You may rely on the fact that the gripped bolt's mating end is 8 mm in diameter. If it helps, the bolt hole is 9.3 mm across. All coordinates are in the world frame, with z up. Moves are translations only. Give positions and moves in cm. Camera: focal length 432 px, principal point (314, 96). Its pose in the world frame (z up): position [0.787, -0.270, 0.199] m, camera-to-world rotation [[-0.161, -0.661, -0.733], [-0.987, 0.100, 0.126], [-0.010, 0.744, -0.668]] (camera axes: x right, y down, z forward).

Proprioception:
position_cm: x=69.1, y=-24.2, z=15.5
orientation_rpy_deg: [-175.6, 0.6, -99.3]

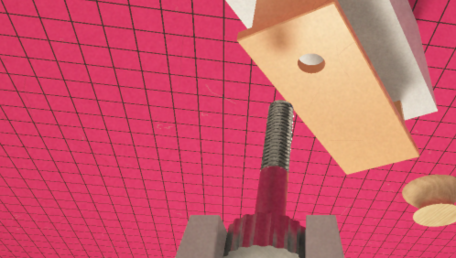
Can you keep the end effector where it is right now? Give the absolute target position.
x=69.1, y=-24.2, z=15.5
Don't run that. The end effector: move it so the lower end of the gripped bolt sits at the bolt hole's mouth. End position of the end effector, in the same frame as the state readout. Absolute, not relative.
x=69.2, y=-25.1, z=13.8
